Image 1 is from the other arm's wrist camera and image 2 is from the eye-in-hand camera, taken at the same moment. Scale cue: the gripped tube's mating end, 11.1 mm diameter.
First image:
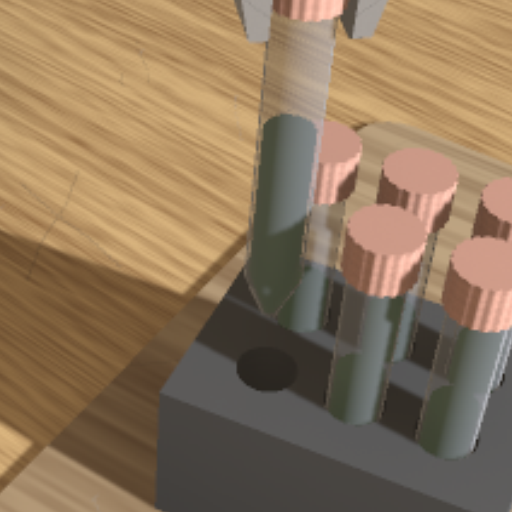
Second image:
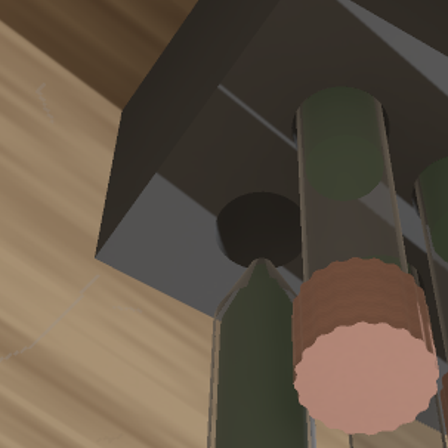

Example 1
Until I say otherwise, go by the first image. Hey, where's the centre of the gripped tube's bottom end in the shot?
[268, 312]
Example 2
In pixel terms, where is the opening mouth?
[267, 369]
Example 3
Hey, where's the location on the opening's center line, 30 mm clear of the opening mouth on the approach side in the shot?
[280, 256]
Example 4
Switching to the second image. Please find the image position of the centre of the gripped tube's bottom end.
[261, 267]
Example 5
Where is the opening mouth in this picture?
[261, 231]
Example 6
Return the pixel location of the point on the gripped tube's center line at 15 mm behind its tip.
[261, 354]
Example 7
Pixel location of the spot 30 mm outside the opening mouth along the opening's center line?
[261, 399]
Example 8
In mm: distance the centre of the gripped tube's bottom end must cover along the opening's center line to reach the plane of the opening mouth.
12.1 mm
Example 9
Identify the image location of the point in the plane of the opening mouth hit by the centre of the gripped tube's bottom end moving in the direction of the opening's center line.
[261, 207]
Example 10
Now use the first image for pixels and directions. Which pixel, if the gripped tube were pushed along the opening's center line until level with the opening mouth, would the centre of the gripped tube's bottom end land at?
[264, 355]
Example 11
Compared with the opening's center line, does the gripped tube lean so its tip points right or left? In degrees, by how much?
0.0°
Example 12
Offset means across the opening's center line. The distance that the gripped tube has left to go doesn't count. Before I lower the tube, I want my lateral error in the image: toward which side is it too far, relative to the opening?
The left.
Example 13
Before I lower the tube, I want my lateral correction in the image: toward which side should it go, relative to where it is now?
The right.
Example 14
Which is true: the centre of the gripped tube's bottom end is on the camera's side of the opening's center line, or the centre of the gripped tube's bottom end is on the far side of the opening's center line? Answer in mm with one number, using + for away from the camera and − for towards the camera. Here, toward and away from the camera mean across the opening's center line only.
3.6
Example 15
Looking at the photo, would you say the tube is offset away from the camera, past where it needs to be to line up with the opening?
Yes
